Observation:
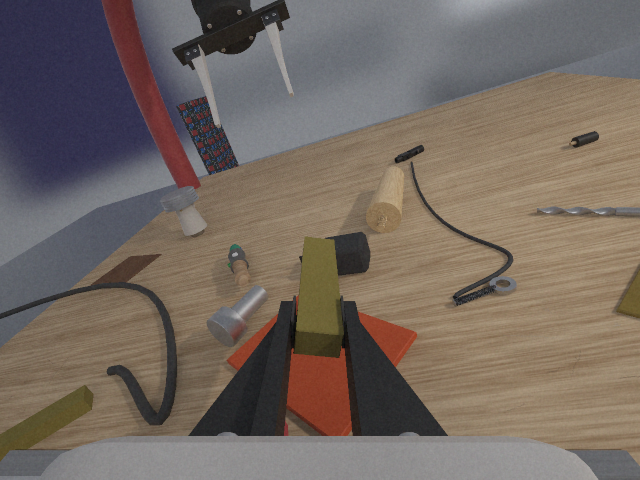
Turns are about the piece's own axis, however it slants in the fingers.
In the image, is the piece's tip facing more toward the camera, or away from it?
Away
